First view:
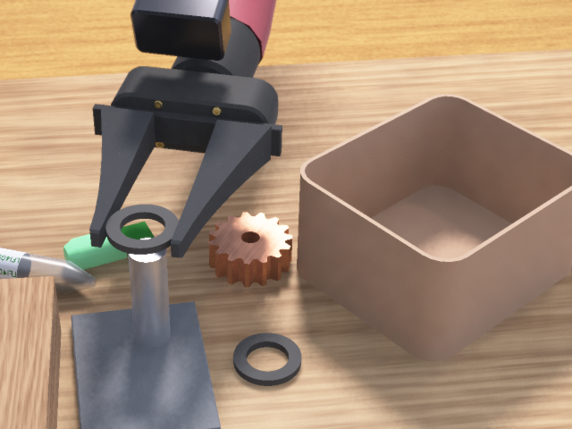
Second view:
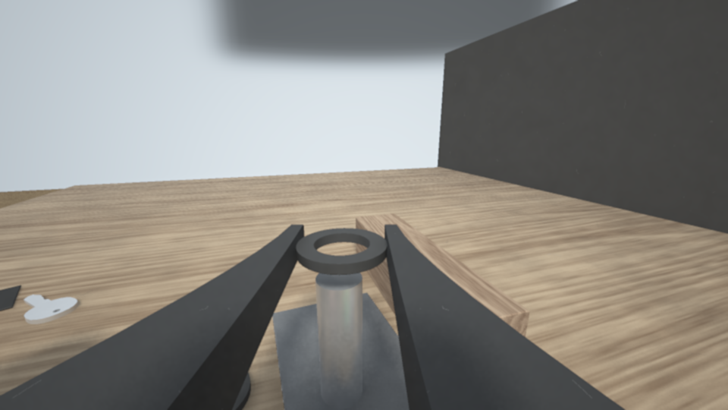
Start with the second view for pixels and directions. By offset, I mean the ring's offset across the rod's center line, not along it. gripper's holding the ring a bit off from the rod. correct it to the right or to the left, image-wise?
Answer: to the left

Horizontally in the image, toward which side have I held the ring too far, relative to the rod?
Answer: The right.
